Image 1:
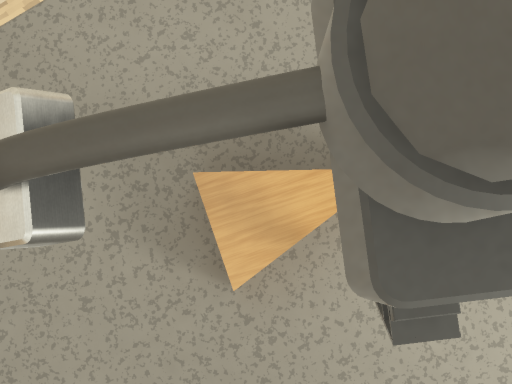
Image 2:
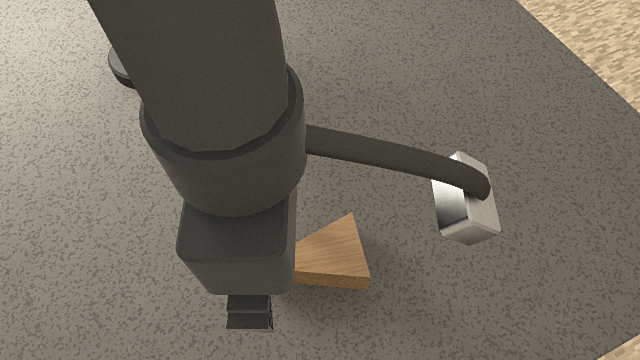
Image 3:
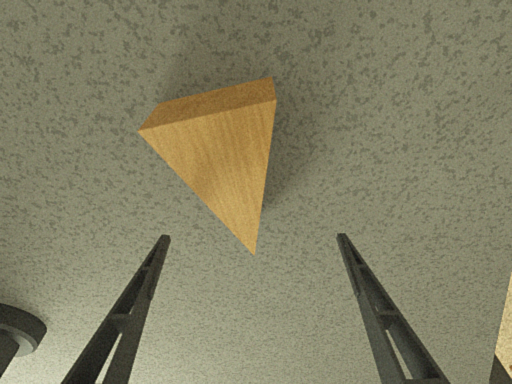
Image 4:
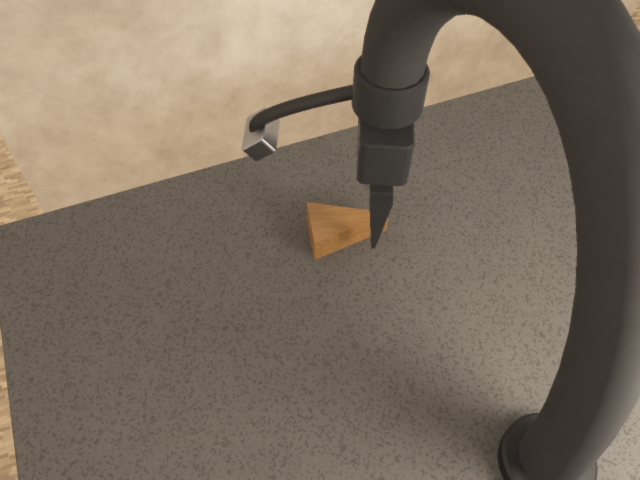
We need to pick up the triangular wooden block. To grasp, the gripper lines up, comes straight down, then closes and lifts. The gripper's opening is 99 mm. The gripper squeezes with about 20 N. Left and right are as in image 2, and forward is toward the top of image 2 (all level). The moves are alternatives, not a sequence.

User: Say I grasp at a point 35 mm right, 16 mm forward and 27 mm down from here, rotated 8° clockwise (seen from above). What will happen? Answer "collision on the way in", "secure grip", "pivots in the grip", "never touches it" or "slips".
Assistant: secure grip

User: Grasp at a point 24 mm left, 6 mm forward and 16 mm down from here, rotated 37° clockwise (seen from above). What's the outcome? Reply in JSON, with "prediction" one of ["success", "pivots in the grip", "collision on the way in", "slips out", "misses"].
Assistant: {"prediction": "misses"}

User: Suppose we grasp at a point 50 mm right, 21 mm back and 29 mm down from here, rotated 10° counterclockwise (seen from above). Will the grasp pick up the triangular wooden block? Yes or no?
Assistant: No

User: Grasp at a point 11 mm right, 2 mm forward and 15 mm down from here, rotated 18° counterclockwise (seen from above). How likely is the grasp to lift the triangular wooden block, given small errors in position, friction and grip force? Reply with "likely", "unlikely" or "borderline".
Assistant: likely

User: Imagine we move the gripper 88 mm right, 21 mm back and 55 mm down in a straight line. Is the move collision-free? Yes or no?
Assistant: No
